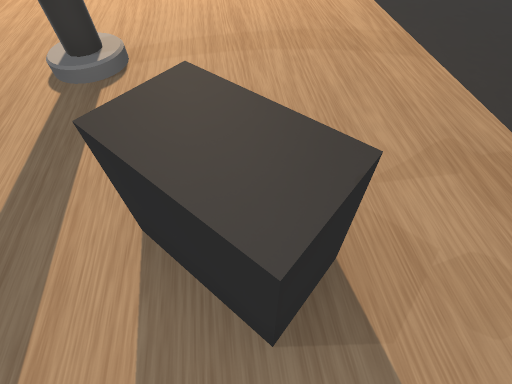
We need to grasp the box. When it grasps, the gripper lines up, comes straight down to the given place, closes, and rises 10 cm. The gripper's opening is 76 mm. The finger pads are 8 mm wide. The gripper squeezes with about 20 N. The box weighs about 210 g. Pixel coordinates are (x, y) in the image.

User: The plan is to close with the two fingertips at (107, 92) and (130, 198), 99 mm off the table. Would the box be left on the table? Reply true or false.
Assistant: true
